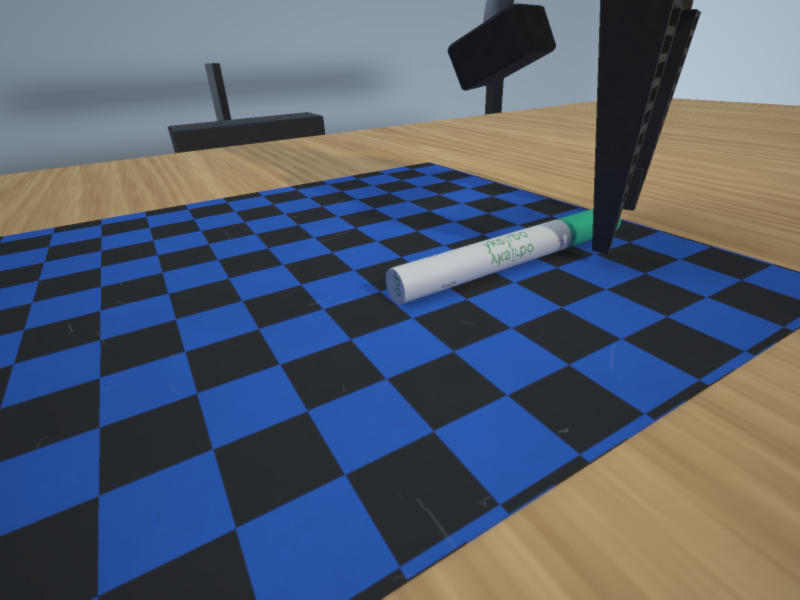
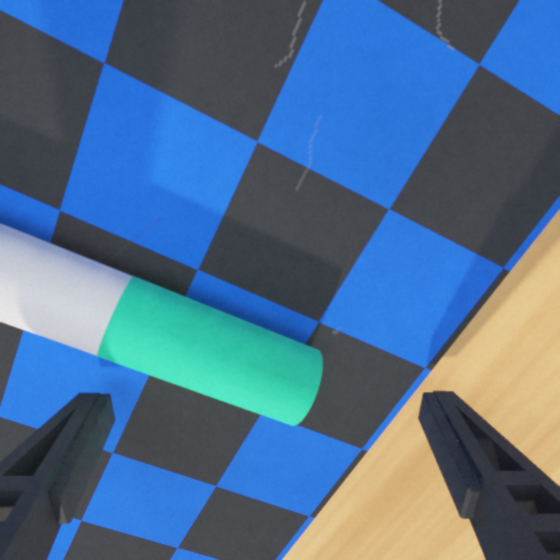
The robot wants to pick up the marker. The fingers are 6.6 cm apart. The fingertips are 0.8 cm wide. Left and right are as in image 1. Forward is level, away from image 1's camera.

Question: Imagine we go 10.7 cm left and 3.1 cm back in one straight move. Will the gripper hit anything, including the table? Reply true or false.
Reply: true
